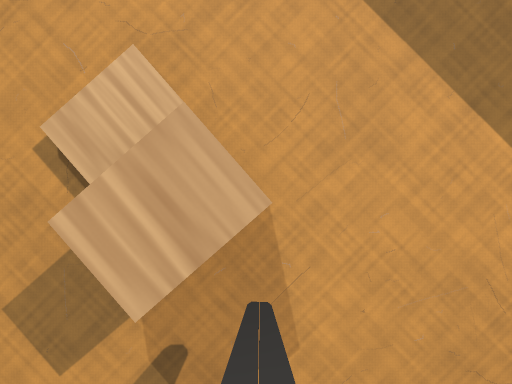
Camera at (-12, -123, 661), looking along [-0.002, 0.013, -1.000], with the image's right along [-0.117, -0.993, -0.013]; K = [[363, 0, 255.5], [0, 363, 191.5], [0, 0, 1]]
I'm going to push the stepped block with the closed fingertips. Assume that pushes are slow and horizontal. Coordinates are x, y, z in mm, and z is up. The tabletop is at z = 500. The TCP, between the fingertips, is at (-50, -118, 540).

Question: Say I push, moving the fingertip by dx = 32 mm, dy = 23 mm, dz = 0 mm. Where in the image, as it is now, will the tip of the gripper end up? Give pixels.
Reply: (179, 218)

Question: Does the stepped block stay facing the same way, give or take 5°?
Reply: Yes.
